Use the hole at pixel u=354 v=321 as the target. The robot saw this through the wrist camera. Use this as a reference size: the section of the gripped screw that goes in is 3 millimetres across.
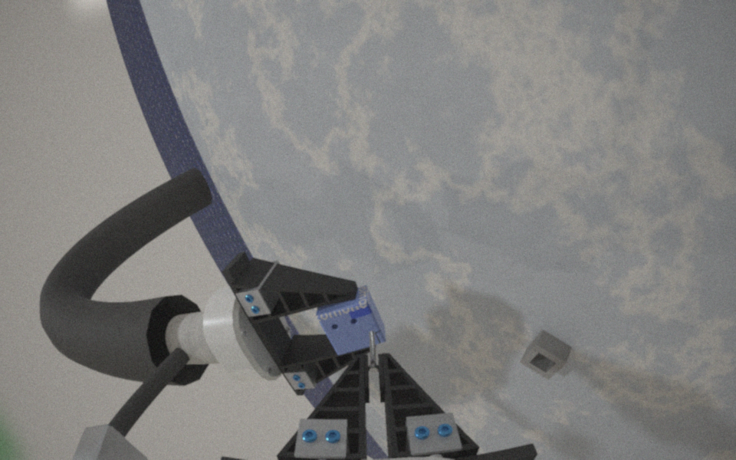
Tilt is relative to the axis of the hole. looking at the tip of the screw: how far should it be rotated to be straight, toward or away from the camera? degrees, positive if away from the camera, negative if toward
+10°
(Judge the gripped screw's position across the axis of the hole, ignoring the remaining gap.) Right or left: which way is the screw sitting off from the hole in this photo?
right
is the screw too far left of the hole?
no
